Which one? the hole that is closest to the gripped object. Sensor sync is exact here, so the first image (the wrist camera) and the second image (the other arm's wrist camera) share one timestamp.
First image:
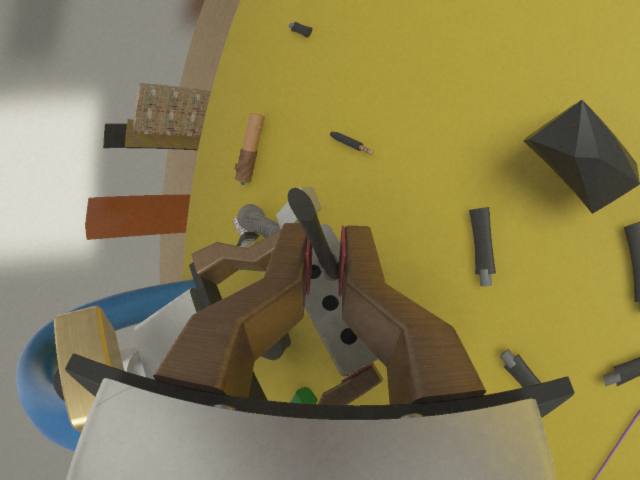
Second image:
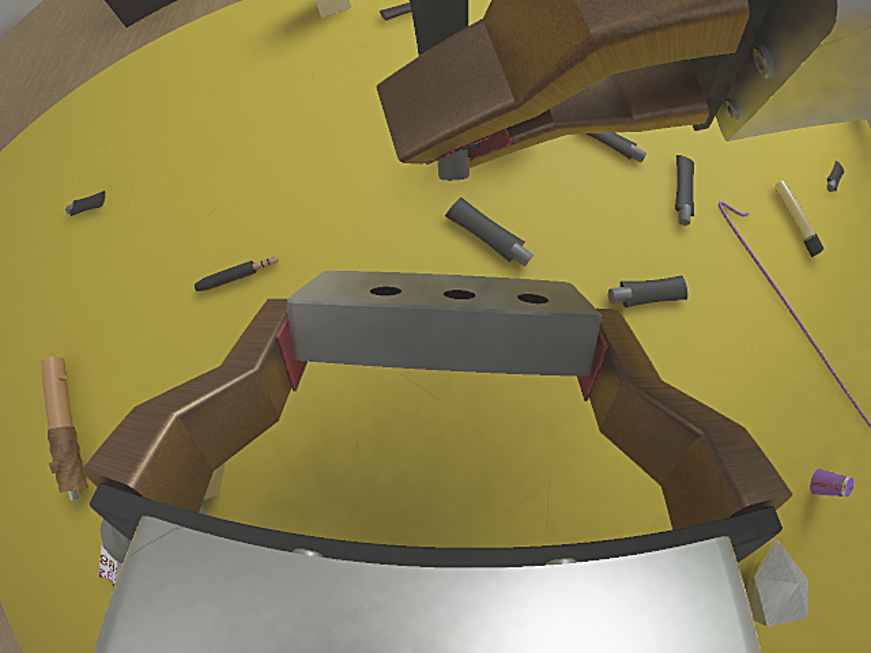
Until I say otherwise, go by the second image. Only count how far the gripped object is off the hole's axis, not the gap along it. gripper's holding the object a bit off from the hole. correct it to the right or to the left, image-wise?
to the right
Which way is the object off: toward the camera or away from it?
Away from the camera, 1.3 mm.
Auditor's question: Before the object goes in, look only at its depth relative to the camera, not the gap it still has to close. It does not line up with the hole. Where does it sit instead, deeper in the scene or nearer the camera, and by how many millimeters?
Deeper in the scene, 1.3 mm
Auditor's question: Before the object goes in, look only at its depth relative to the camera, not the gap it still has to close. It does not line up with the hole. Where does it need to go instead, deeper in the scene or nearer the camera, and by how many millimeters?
Nearer the camera, 1.3 mm
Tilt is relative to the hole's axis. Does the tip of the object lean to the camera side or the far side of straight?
It leans to the far side, by 11.9°.
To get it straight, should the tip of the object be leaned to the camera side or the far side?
Lean it 11.9° to the camera side.
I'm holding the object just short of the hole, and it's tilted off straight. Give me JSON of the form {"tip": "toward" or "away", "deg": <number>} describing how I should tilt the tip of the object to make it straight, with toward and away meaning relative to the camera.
{"tip": "toward", "deg": 11.9}
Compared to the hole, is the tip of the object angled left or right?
Right.
